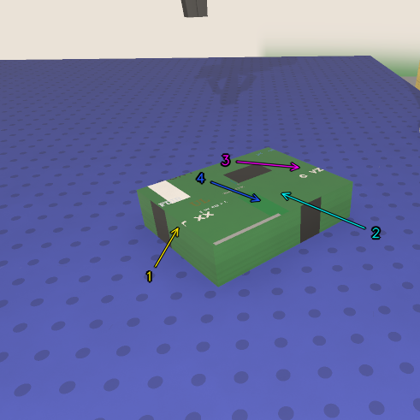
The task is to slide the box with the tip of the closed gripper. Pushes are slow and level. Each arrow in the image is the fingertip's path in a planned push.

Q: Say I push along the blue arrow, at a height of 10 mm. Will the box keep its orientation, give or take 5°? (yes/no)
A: no
